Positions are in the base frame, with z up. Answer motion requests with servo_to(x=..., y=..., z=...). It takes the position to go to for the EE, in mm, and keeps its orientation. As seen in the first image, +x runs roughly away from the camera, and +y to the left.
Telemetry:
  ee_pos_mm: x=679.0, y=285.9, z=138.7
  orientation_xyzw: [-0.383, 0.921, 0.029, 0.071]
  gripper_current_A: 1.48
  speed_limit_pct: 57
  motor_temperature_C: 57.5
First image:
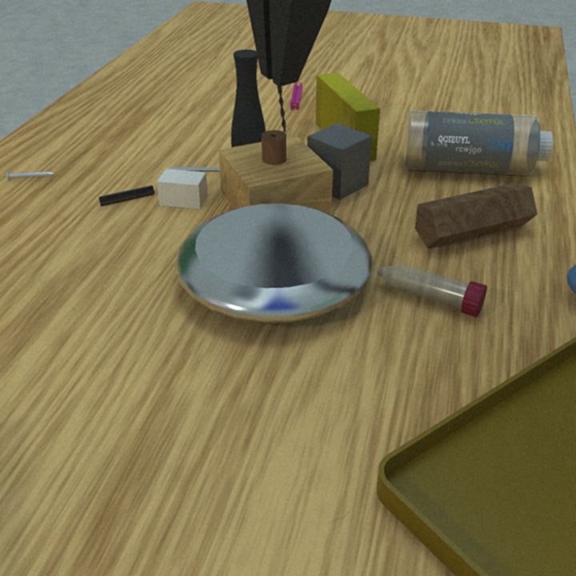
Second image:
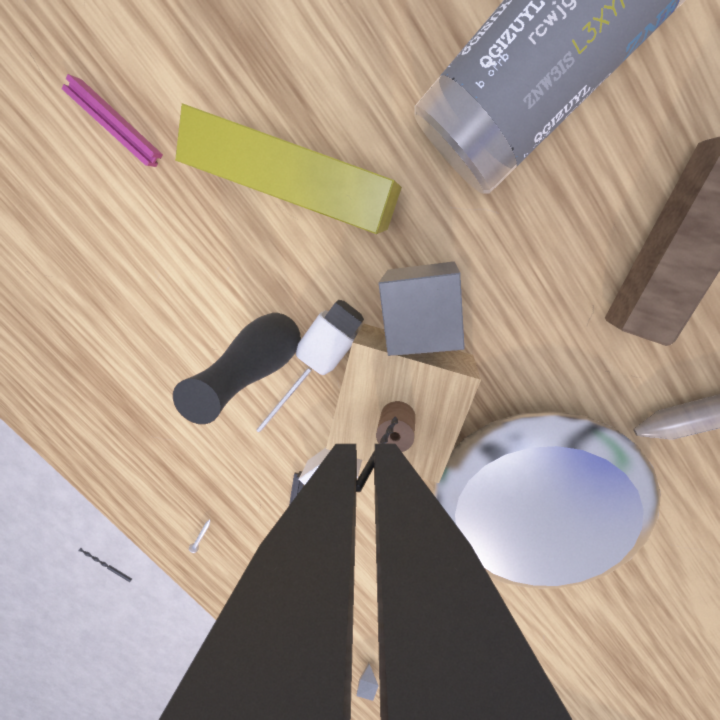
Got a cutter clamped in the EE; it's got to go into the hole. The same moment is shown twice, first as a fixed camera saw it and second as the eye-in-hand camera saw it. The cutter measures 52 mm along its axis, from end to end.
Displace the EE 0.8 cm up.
servo_to(x=679.0, y=285.9, z=146.7)
